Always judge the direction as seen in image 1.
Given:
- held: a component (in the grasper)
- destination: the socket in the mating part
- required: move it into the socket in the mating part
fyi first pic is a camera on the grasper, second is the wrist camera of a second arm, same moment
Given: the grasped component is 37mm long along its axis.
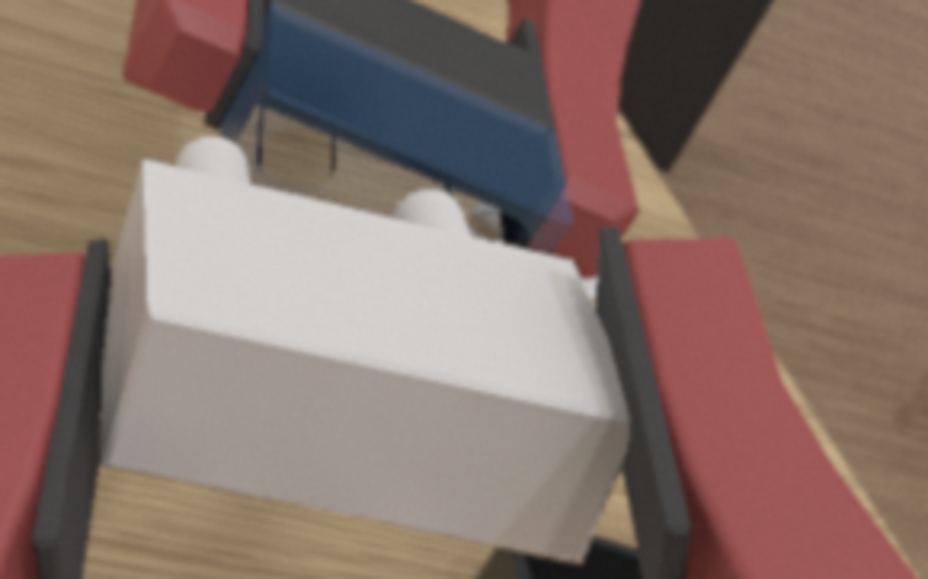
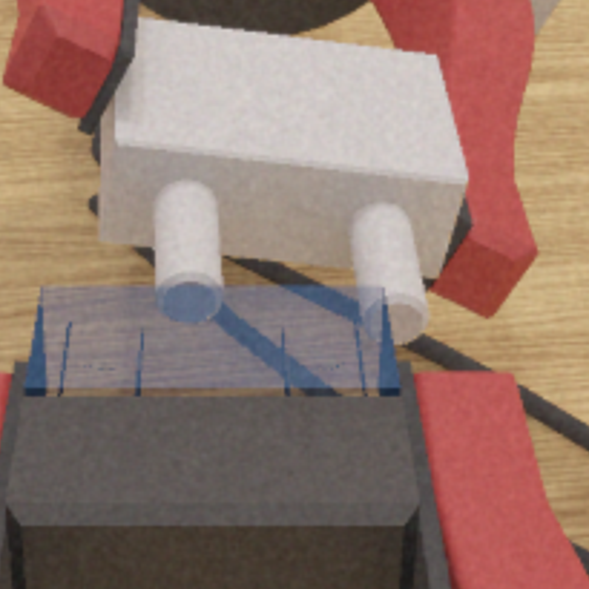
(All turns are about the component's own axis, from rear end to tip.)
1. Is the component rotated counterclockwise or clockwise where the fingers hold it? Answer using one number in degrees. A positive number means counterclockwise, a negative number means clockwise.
-19
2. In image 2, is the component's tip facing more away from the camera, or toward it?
Toward
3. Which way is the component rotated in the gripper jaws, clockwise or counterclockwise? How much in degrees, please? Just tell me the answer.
Clockwise, 19°
